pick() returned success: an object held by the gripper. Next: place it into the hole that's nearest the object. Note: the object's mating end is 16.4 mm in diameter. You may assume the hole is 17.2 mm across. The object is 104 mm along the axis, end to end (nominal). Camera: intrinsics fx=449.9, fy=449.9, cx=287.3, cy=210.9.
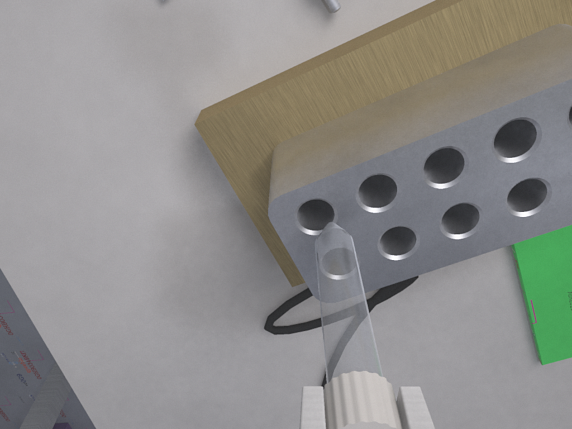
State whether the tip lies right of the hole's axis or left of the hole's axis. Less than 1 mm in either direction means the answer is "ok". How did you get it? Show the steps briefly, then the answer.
Tip at (331, 225), hole at (315, 217)
Gap along the axis ≈ 3.4 mm
Pushed straight in, it lands at (330, 221)
Its miss has a component of 14.1 px right
Scale that way ≈ 2.19 px/mm
Offset = 14.1 / 2.19 = 6.4 mm
Answer: Right
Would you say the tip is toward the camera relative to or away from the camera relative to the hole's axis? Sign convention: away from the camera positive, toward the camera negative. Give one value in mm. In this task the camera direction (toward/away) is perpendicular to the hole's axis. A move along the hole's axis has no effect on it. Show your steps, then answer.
Tip at (331, 225), hole at (315, 217)
Gap along the axis ≈ 3.4 mm
Pushed straight in, it lands at (330, 221)
Its miss has a component of 6.2 px away from the camera
Scale that way ≈ 1.83 px/mm
Offset = 6.2 / 1.83 = 3.4 mm
Answer: 3.4
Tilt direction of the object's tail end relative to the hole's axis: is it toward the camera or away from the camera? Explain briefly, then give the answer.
If it were straight, the object would be seen about 34° from end-on
It's seen about 33° from end-on
Its tail end leans 34 - 33 = 1° toward the camera, so its tip points away from the camera
Answer: Toward
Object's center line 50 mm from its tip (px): (342, 300)
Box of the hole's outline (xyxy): [297, 200, 334, 232]
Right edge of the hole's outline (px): (334, 214)
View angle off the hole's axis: 33°
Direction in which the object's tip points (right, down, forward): [0.00, -0.51, 0.86]
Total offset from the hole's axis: 7.3 mm
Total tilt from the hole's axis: 2°
